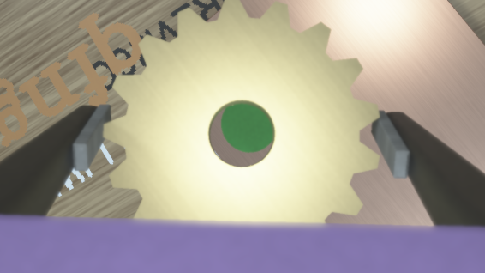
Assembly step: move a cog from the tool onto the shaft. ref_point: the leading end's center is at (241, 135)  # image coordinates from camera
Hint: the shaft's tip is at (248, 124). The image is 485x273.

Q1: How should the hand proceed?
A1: Tilt the cog's tail end 11° left and 13° toward the bottom of the picture, pivoting on its leading end. Move the cog 0.7 mm left. Then guide it straight on.
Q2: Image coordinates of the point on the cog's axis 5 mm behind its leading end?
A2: (241, 134)
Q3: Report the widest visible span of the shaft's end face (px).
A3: 57 px
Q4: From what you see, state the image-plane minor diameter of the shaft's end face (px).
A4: 55 px
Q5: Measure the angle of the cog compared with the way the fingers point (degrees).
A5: 22°
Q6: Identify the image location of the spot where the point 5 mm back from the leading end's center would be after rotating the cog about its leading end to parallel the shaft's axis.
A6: (236, 140)
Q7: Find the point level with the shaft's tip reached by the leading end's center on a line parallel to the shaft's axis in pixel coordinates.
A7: (251, 124)
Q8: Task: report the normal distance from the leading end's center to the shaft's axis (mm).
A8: 0.7 mm
